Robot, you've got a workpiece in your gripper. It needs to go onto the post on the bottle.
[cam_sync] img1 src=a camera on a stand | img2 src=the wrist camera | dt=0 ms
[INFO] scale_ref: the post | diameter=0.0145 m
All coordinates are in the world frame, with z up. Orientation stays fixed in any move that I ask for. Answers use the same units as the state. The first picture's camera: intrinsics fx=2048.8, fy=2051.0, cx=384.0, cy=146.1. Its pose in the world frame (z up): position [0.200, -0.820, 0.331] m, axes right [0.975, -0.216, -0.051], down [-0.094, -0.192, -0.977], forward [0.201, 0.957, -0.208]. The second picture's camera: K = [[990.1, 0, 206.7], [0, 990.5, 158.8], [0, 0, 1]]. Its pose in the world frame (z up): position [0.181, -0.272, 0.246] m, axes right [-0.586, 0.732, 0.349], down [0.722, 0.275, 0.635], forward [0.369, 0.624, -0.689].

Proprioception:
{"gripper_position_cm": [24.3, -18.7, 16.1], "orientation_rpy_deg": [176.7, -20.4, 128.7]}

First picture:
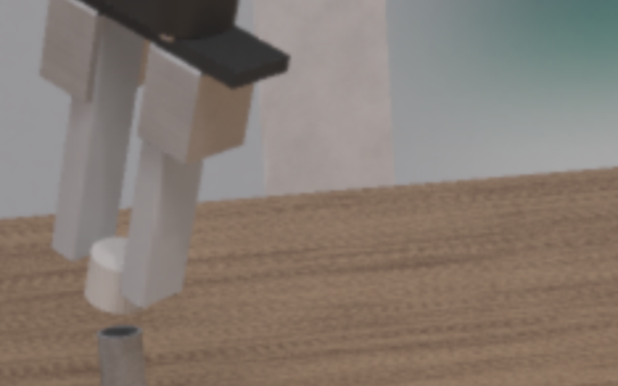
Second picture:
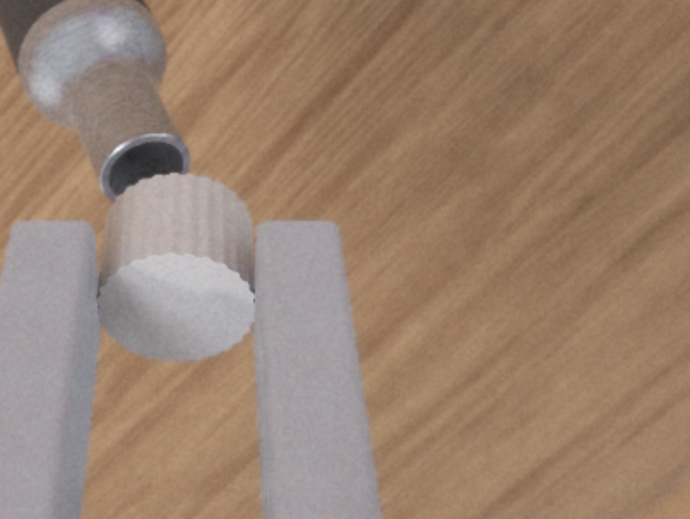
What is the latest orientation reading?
[176.7, -20.4, 128.7]
